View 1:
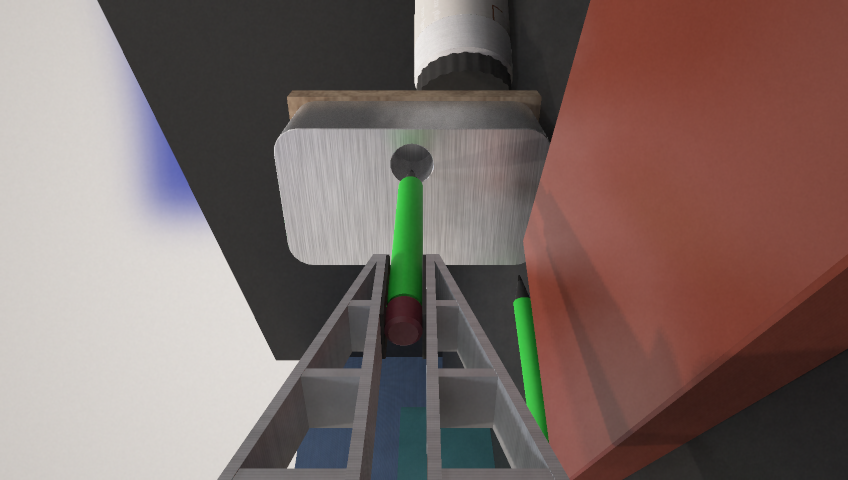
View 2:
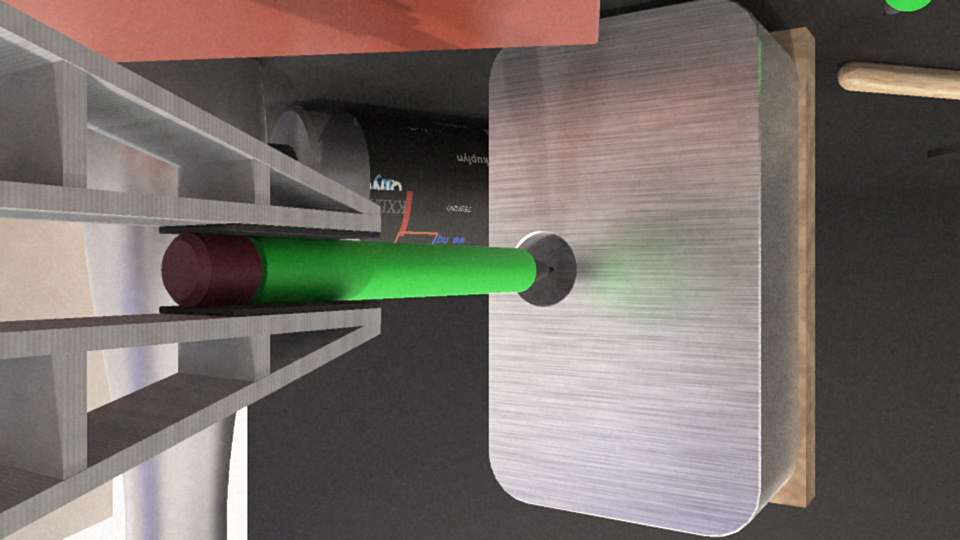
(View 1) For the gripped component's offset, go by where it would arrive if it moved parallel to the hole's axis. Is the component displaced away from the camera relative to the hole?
Yes
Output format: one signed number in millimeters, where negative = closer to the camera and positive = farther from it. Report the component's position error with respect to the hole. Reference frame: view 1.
2.6
